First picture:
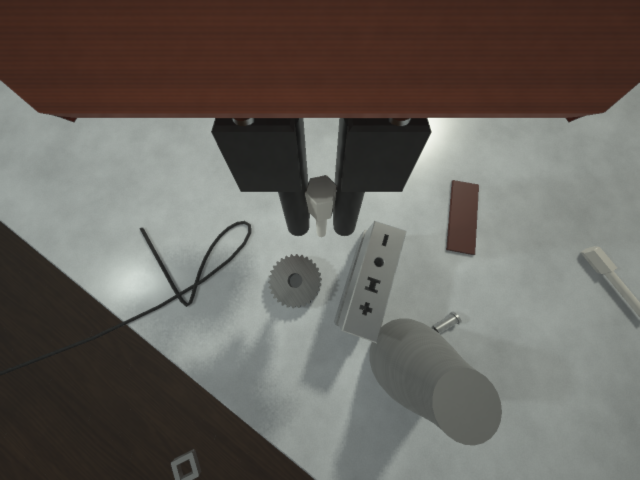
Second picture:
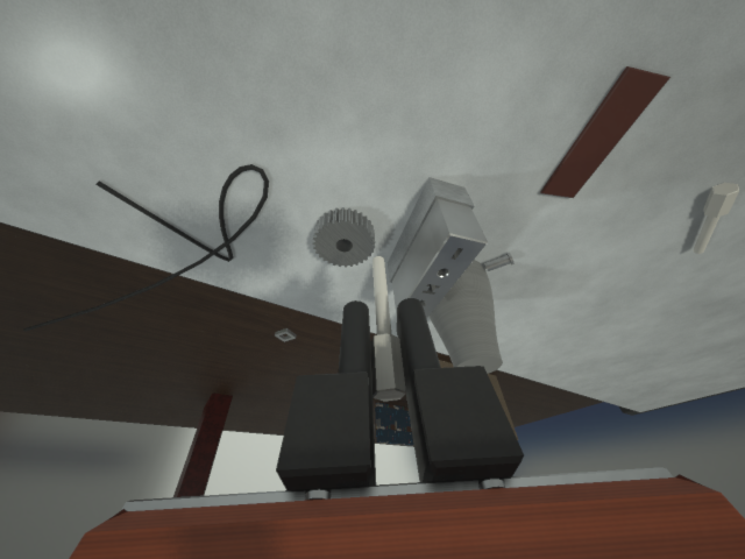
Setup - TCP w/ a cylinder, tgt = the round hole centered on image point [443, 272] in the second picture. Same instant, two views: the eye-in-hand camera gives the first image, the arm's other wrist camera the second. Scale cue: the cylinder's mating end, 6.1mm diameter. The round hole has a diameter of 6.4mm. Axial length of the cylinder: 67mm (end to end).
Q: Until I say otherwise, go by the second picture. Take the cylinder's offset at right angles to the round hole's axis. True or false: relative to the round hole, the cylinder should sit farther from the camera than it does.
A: True

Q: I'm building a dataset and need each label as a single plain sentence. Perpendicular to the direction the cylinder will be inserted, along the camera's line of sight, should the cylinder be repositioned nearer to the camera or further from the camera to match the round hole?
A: It should be repositioned further from the camera.
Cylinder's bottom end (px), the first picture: [321, 232]
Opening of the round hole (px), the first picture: [379, 262]
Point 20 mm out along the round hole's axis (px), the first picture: [387, 258]
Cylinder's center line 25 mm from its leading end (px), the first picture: [321, 221]
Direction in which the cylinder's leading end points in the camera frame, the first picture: [0.00, 0.21, 0.98]
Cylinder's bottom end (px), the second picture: [378, 260]
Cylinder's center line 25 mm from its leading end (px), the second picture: [381, 299]
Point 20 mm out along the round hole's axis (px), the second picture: [451, 300]
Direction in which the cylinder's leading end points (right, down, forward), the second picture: [-0.05, -0.74, 0.67]
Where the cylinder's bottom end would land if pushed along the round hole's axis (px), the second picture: [377, 252]
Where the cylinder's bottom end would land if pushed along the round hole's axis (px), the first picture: [321, 234]
